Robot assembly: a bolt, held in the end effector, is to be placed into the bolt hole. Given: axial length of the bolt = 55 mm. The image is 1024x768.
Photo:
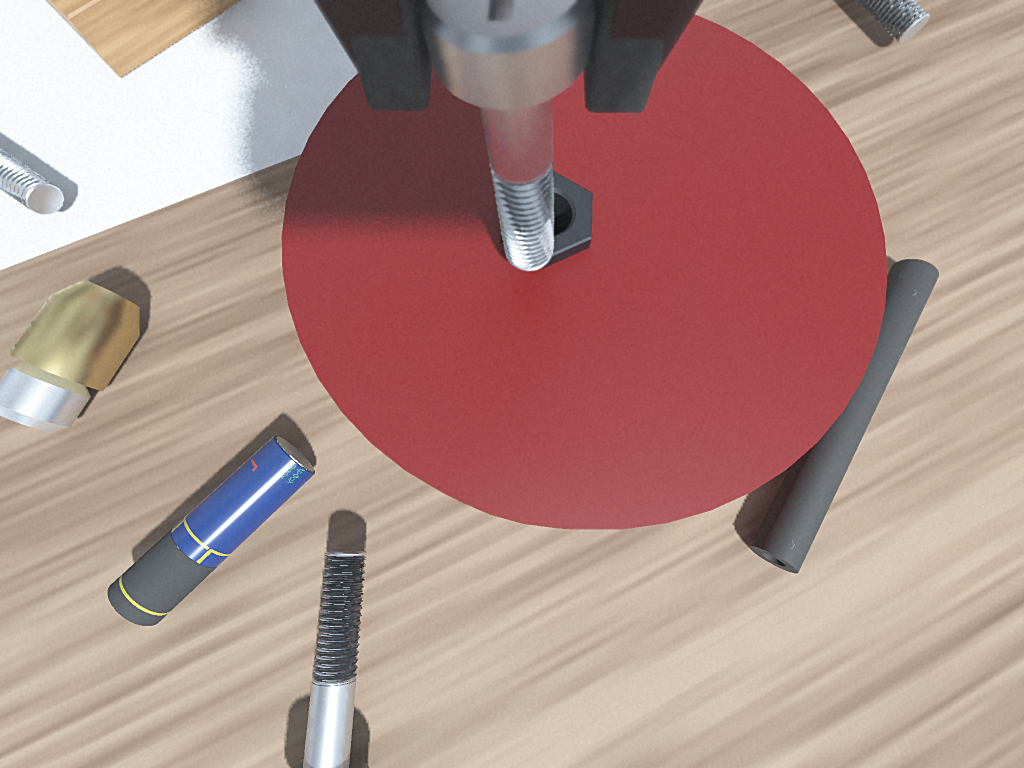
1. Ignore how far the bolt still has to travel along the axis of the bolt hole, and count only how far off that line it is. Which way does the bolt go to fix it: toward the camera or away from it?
Away from the camera, 11.7 mm.

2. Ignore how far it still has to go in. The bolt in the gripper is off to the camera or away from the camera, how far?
To the camera, 11.7 mm.

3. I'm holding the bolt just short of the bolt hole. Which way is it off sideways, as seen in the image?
Left.

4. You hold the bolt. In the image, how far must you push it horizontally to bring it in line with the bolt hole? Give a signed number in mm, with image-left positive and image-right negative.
-2.8 mm

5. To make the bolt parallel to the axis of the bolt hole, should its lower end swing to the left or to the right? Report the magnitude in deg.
left, 5 degrees

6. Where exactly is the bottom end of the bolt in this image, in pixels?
[529, 250]

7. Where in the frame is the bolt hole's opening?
[547, 211]

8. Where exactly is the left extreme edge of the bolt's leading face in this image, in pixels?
[506, 248]

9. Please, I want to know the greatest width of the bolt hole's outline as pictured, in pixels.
51 px

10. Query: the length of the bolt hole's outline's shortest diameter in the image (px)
44 px

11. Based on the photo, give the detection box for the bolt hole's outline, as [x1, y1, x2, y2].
[521, 189, 572, 234]

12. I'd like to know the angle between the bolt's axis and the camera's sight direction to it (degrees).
30 degrees

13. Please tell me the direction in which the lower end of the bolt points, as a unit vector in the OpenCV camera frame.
[0.08, 0.27, 0.96]

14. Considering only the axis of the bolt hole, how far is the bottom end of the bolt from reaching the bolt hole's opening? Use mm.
3.3 mm

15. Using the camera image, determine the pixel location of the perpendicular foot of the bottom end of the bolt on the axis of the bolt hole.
[548, 202]

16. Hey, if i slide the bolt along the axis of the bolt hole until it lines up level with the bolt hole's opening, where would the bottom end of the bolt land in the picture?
[528, 258]
